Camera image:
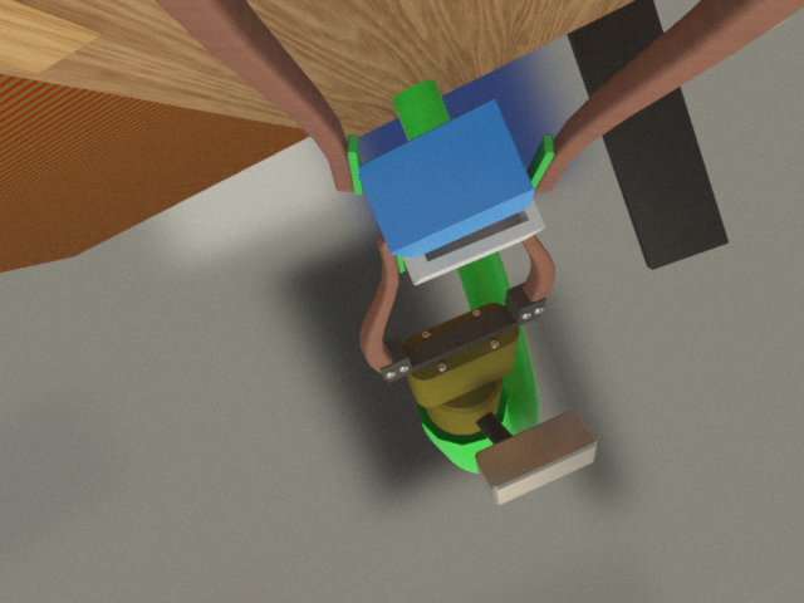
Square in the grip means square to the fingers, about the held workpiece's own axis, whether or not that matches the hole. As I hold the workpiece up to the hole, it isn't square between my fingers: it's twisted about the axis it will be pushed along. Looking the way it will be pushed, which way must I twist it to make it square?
Clockwise
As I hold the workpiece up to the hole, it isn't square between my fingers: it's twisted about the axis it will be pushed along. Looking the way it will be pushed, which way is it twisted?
Counterclockwise
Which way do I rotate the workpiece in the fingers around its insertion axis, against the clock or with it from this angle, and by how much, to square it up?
With the clock, 23°
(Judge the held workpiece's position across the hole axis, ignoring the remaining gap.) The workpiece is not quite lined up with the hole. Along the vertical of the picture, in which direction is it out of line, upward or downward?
Downward
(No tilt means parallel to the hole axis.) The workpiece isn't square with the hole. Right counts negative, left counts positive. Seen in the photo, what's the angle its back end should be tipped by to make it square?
-17°
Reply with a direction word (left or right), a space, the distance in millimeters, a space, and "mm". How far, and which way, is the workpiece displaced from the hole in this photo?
left 6.7 mm
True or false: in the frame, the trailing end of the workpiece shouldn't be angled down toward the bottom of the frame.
True
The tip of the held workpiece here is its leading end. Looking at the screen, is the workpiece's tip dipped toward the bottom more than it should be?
No
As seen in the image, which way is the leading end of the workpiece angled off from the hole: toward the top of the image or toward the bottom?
top
